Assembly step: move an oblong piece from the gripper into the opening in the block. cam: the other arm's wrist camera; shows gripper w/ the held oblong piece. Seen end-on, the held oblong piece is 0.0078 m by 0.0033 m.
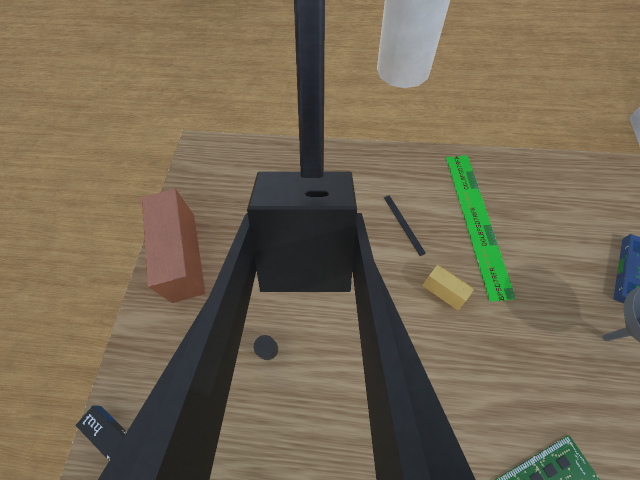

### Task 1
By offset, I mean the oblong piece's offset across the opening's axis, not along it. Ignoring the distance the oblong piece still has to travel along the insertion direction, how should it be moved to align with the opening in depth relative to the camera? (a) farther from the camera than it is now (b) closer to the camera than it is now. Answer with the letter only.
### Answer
b
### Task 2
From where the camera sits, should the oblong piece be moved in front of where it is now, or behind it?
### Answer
in front
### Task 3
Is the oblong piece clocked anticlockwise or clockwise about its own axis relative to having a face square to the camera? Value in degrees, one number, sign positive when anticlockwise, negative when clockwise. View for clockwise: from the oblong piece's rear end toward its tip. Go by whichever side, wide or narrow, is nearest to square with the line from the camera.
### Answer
-1
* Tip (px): (312, 175)
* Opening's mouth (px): (316, 193)
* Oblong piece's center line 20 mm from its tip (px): (311, 116)
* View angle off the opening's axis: 58 deg
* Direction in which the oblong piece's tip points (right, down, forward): [0.00, 0.77, 0.64]
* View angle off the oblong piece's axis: 61 deg
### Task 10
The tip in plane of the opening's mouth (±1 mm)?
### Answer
No
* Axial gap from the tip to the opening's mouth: 6.4 mm
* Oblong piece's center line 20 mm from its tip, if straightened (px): (311, 116)
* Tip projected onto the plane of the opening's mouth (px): (312, 191)
